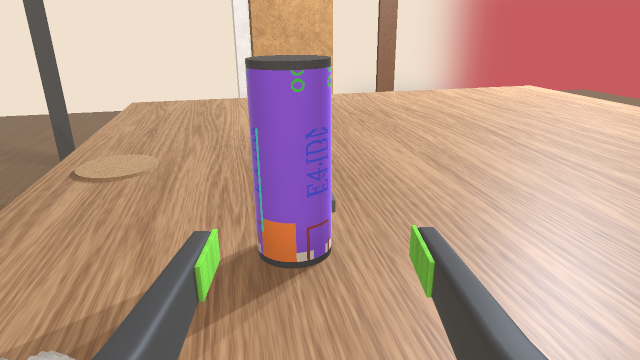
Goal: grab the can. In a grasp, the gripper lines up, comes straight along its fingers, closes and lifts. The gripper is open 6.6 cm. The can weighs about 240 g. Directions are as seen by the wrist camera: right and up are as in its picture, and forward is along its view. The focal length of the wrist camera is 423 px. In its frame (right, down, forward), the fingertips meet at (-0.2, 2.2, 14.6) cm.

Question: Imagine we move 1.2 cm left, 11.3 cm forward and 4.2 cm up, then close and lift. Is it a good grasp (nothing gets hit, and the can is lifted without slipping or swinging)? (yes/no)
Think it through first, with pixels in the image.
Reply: Open fingertips: (243, 146) and (351, 145)
Their height above the table: 8.3 cm
Way in: clear.
The fingers overlap it by 0.5 cm from their tips.
They only catch its edge, so the first finger pushes it aside.
Answer: no
